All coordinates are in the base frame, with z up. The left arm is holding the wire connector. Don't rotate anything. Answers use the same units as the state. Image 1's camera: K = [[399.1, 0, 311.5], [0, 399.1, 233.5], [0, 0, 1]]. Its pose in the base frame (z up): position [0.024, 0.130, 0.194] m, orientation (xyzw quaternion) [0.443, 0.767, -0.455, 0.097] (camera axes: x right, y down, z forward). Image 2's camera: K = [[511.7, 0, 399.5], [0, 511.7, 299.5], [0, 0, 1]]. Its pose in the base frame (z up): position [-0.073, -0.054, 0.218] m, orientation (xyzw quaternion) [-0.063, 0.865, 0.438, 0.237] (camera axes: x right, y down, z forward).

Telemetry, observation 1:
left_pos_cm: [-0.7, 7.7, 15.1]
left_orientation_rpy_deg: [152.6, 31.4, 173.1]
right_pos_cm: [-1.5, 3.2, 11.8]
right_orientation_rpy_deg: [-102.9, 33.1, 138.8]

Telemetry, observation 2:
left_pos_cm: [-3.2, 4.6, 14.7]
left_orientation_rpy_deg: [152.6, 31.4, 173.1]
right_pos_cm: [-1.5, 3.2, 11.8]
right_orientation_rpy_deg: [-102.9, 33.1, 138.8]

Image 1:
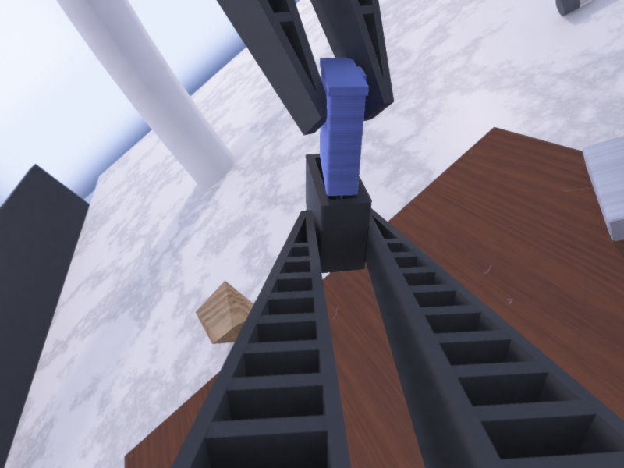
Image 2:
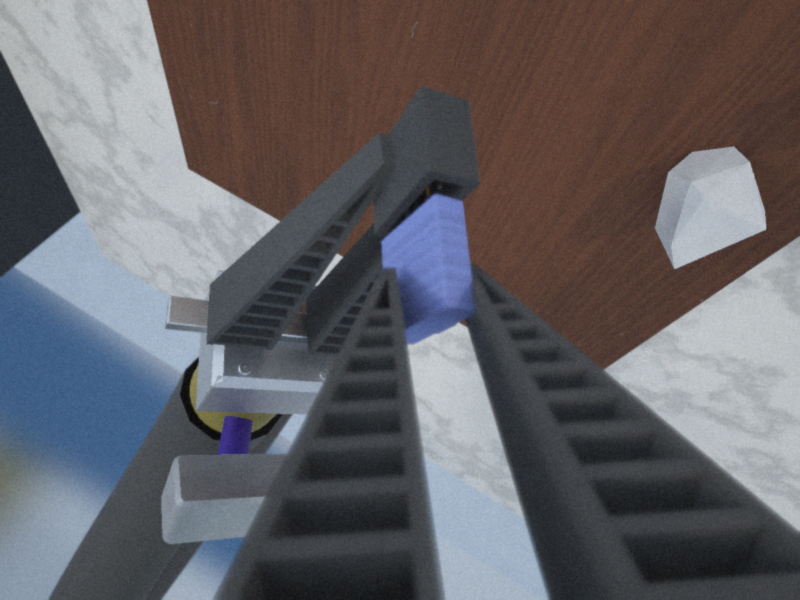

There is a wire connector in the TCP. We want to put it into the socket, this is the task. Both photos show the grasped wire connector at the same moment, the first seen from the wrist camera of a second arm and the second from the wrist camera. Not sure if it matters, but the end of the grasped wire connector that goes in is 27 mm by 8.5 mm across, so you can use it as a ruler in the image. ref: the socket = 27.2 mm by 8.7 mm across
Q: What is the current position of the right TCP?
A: [-1.5, 3.2, 11.8]

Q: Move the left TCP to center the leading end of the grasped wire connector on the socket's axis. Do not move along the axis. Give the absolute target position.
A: [-3.3, 4.4, 14.7]
